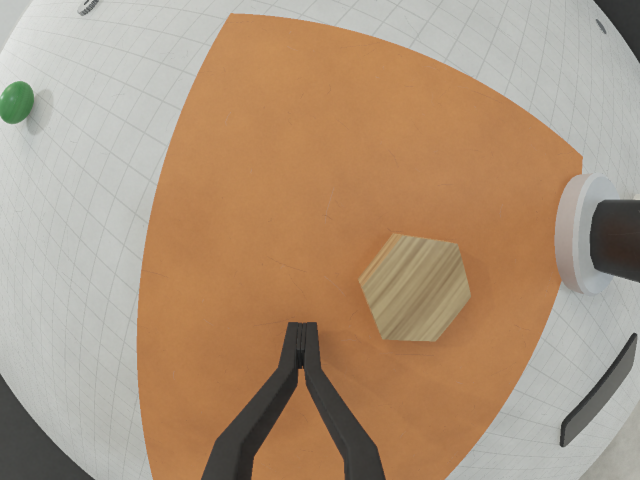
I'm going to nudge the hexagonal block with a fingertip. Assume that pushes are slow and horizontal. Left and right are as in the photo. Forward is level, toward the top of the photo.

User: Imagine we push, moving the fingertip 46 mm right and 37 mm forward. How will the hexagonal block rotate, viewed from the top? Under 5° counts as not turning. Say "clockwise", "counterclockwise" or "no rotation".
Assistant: clockwise
